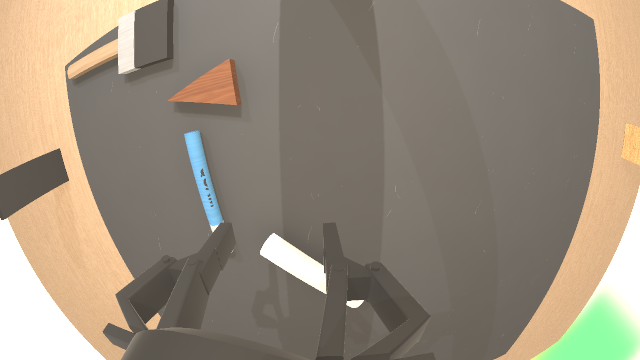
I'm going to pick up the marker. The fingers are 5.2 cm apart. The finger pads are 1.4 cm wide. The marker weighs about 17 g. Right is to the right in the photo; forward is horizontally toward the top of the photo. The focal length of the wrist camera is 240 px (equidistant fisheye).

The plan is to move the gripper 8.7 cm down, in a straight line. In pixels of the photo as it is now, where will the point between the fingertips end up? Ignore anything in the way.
(292, 179)

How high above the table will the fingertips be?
2.1 cm

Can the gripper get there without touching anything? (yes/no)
yes

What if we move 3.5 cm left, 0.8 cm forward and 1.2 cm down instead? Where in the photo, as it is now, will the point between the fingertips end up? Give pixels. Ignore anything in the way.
(224, 210)

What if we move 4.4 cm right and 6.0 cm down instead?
(343, 191)

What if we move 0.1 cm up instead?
(276, 234)

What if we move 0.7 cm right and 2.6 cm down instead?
(293, 212)

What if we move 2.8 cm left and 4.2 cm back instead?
(242, 282)

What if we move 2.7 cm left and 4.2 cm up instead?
(205, 281)

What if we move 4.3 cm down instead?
(286, 201)
